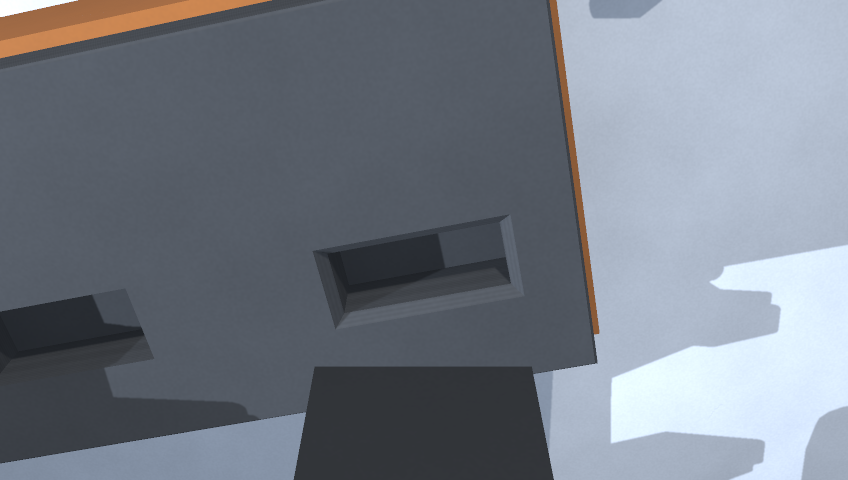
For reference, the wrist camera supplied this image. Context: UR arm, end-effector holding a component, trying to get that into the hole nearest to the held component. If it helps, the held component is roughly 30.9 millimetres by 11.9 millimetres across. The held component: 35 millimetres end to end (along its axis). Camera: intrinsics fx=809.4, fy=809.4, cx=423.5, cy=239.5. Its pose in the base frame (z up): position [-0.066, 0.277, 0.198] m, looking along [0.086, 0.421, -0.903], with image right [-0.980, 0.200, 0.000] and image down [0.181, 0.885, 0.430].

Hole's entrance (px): [419, 273]
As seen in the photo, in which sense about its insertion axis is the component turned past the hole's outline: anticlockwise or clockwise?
clockwise
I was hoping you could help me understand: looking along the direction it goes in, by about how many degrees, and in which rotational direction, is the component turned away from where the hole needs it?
12° clockwise
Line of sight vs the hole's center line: 28°
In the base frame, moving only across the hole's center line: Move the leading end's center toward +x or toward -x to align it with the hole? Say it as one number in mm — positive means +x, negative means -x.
-0.1
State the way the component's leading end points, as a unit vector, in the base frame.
[-0.01, -0.06, -1.00]
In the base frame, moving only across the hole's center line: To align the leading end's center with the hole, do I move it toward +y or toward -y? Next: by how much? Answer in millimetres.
-y, 3.3 mm
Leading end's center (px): [423, 398]
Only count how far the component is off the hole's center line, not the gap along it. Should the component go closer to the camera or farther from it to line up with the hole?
Closer
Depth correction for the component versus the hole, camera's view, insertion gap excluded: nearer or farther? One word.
nearer
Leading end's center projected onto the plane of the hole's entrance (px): [423, 289]
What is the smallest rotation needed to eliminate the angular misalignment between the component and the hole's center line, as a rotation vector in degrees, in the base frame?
[3, 0, 0]
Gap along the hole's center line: 32.8 mm
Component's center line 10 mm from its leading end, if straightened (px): [423, 443]
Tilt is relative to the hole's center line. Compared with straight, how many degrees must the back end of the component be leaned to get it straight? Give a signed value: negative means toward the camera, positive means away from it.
-3°
